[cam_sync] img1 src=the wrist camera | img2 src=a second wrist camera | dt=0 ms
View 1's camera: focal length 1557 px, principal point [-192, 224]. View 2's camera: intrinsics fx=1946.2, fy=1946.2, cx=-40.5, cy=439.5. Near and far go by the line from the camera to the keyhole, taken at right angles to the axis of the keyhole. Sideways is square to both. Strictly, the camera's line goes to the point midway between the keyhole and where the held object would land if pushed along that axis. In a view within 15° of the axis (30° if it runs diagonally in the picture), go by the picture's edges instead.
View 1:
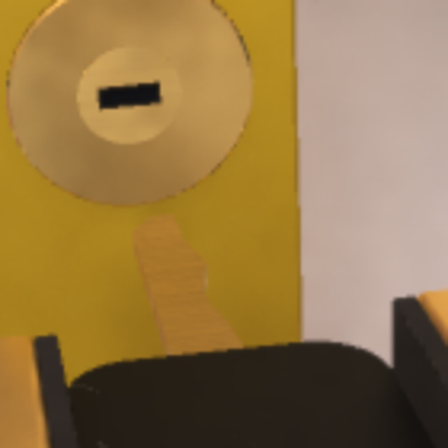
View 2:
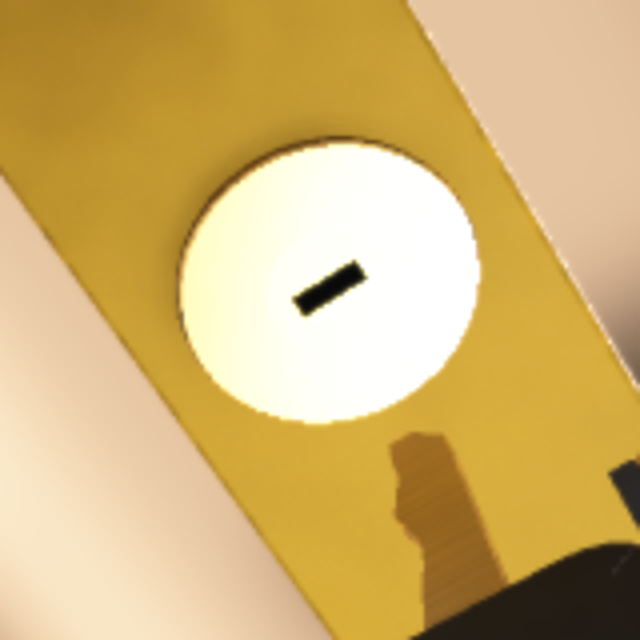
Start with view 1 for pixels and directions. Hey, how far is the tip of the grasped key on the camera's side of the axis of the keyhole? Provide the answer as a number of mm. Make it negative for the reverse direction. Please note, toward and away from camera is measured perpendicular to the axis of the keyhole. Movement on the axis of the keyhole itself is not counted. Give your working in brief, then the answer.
View 1: tip at [162, 224], keyhole at [129, 95]
View 2: tip at [406, 448], keyhole at [329, 288]
Let g be the gap along the axis, d the offset away from view 1's camera, and s the offset to the right in view 1
s ≈ -0.2 mm
In view 1 it looks 14.0 mm out along the axis: 0.34 g + 0.94 d = 14.0
In view 2 it looks 15.0 mm out along the axis: 0.42 g - 0.87 d + 0.26 s = 15.0
Solving: g = 38.1 mm, d = 1.1 mm
=> -1.1

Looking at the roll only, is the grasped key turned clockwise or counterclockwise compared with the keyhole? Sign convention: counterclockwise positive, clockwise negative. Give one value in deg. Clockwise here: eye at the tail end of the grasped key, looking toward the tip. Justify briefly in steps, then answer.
Across its tip, its midline runs from [152, 225] to [172, 223]
Matched to the keyhole, that would run from [152, 225] to [172, 223]
So it's rolled about 0°
=> 0

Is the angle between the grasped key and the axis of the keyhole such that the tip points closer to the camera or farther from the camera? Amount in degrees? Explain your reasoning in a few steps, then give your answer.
Tip at [162, 224]
30 mm back along its center line: [216, 372]
If it were straight, that would be at [200, 361]
The difference has a component of 14.4 px farther from the camera
At about 9.95 px/mm, that's 14.4 / 9.95 = 1.4 mm
Its tail end leans asin(1.4 / 30) = 3° that way, so its tip points closer to the camera
=> 3 degrees closer

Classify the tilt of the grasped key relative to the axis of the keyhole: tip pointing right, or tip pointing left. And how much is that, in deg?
2 degrees left
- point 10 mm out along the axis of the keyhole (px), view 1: [136, 122]
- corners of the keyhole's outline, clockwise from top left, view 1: [97, 88], [159, 81], [161, 103], [98, 109]
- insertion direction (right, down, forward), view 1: [0.10, -0.40, 0.91]
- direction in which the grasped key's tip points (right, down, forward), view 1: [0.05, -0.44, 0.90]
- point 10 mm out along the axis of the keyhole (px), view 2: [348, 326]
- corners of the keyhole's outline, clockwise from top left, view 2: [289, 297], [355, 256], [370, 279], [303, 319]
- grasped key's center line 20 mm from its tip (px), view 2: [448, 565]
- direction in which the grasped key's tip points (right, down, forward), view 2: [0.05, -0.44, 0.90]
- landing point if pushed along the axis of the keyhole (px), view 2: [324, 281]
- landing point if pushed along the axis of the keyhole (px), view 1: [129, 103]

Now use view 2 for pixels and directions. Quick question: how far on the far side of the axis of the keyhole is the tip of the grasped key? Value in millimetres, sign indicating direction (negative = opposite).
-1.0
